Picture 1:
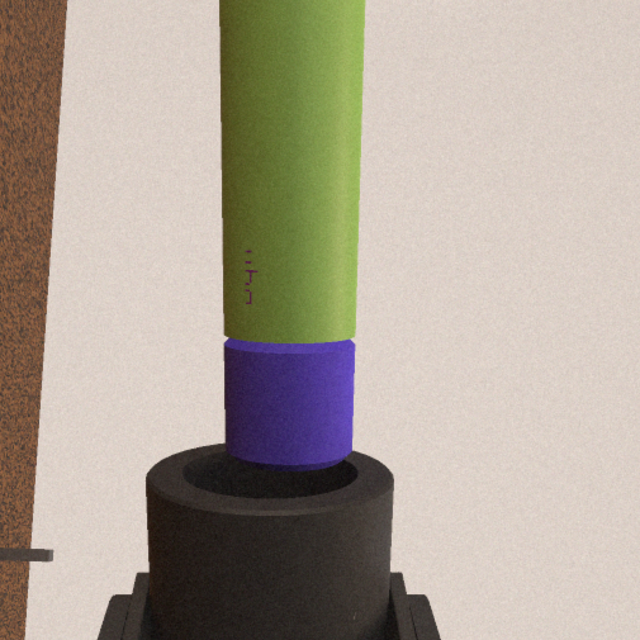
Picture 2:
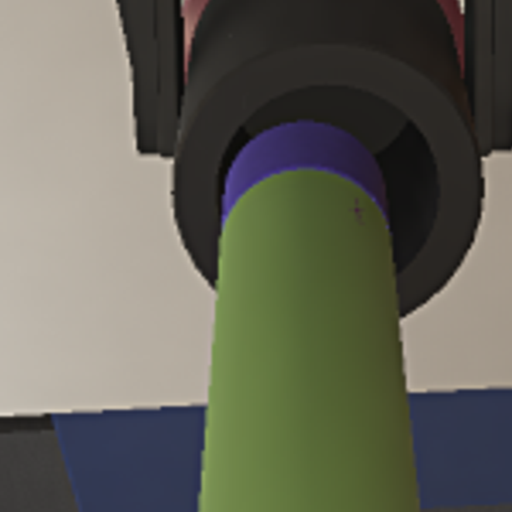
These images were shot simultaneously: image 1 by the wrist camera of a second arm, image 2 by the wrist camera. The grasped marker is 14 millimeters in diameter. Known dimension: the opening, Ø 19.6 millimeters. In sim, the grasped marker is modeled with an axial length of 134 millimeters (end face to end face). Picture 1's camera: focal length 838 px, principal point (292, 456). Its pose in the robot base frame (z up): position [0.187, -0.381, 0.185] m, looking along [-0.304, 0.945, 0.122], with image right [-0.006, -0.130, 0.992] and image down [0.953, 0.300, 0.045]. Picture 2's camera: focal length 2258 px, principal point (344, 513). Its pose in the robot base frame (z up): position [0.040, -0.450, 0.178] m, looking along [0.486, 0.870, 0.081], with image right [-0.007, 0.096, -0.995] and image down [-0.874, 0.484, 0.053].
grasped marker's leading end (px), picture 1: (288, 455)
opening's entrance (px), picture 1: (270, 470)
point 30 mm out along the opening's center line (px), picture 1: (271, 187)
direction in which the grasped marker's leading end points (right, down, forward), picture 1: [-0.01, 0.96, 0.27]
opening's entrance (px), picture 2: (328, 193)
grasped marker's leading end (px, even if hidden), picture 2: (305, 195)
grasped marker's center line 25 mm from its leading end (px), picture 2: (306, 305)
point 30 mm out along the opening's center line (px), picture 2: (333, 326)
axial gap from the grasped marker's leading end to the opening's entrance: 1.9 mm
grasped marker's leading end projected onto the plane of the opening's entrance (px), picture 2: (305, 188)
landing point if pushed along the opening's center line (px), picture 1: (288, 472)
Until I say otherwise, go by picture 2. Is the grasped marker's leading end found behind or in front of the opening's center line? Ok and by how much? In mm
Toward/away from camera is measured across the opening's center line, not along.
0.5 mm in front
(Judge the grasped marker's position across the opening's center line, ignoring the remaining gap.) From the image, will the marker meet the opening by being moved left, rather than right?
No
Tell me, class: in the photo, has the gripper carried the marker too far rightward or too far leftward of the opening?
It has carried it too far leftward.
